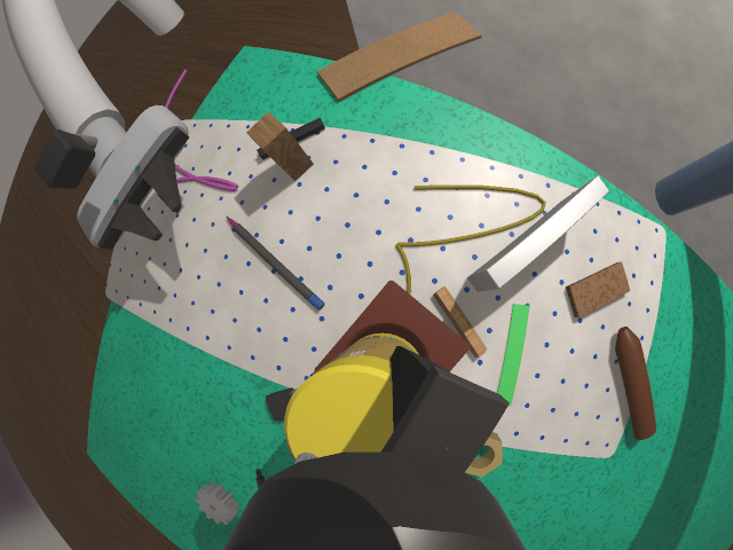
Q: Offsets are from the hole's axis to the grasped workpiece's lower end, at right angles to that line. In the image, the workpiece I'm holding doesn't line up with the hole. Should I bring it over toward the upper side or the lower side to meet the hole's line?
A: upper
